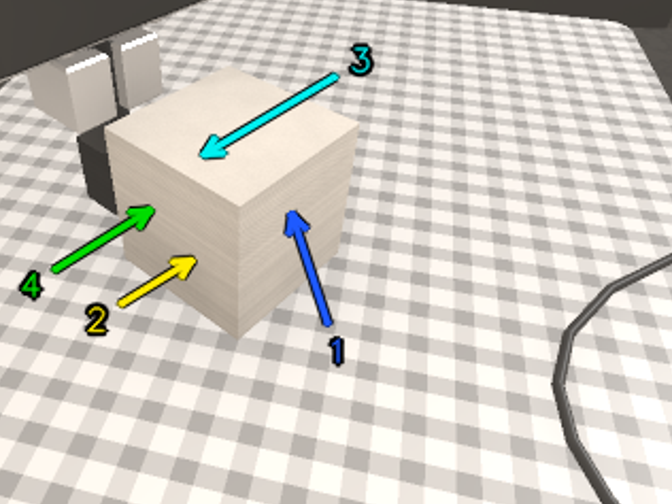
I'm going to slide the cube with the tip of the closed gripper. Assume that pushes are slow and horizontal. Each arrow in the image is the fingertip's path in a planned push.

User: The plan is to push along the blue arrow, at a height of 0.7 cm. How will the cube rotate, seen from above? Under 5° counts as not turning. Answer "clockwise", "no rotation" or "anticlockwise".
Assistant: anticlockwise
